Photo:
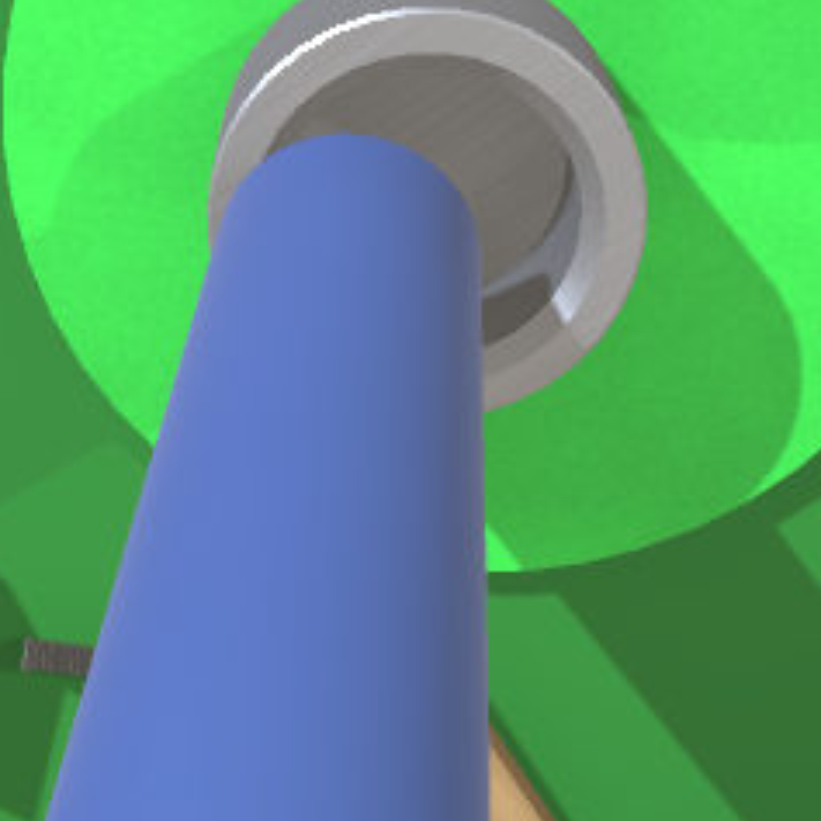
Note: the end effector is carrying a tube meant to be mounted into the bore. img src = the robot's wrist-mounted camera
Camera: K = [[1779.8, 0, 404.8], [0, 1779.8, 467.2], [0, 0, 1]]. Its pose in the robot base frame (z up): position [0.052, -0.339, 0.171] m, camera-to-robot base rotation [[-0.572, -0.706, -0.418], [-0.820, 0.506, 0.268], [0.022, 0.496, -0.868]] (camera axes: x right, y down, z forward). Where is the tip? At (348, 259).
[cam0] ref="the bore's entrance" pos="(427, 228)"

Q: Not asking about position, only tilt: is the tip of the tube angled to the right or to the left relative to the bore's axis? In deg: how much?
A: 3 degrees right

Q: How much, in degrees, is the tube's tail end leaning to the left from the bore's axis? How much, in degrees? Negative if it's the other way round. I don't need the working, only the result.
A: 3

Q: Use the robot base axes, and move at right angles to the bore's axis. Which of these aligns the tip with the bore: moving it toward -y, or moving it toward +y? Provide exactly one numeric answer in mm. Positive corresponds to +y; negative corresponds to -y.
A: -7

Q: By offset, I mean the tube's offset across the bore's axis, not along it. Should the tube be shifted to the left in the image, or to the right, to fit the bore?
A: It should be shifted to the right.

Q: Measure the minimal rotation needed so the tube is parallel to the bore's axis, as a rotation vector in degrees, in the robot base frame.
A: [3, 0, 0]

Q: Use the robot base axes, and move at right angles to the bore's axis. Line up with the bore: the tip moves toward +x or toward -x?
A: -x

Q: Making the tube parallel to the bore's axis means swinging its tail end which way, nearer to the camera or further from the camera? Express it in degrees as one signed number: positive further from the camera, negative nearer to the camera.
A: -1

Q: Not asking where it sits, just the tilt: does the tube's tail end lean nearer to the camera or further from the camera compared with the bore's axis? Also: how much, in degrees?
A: 1 degree further

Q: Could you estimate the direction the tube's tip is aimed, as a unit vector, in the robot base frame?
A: [-0.01, -0.06, -1.00]

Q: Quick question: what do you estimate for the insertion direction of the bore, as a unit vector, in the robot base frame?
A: [0.00, 0.00, -1.00]

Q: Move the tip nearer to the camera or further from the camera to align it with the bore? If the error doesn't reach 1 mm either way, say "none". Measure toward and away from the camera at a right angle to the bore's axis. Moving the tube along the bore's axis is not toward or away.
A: nearer

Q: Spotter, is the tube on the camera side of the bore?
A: No
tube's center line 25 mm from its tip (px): (331, 391)
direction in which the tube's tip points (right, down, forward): [0.03, -0.52, 0.85]
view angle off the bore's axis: 22 degrees
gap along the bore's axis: 1 mm
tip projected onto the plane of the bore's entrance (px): (348, 255)
